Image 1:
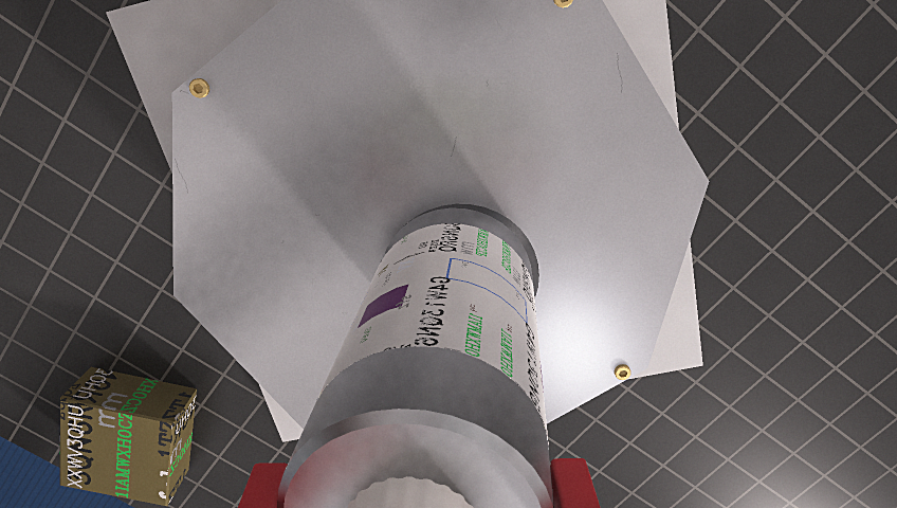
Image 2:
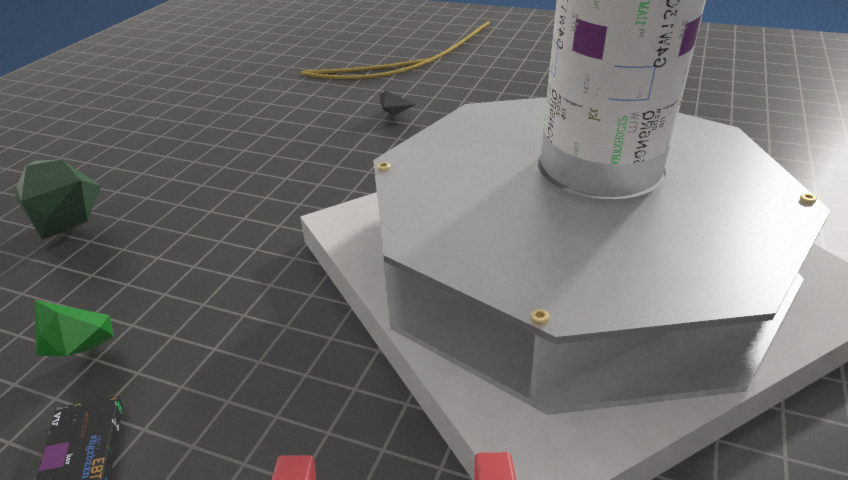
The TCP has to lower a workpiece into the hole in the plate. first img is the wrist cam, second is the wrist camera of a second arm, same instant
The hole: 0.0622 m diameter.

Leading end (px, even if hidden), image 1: (456, 278)
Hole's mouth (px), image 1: (460, 278)
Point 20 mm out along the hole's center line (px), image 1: (460, 301)
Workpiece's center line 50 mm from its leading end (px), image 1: (445, 342)
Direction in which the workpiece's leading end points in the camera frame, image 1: [0.08, -0.38, 0.92]
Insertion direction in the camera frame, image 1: [0.03, -0.38, 0.92]
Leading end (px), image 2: (600, 164)
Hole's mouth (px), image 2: (600, 165)
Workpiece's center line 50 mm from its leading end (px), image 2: (617, 70)
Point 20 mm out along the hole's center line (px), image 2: (605, 129)
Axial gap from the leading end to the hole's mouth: 1.7 mm
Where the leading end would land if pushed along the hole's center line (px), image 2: (600, 167)
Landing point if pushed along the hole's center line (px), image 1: (456, 276)
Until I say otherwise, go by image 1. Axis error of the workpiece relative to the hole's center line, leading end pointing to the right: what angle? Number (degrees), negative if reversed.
+3
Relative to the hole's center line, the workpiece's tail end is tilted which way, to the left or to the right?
Left
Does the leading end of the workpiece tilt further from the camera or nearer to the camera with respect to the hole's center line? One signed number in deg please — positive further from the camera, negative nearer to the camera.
0
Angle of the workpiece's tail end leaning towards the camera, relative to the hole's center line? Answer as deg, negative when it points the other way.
0
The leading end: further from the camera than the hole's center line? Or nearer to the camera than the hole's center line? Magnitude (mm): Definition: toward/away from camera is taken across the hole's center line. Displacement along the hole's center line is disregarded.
Nearer, 0.9 mm
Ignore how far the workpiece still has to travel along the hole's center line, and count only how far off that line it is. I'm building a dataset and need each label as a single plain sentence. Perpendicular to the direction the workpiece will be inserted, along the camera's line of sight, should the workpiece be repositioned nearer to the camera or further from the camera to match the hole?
It should be repositioned further from the camera.
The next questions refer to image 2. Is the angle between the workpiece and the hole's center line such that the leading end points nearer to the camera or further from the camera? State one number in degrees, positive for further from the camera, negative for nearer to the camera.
+3
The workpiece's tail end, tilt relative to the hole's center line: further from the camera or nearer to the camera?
Nearer
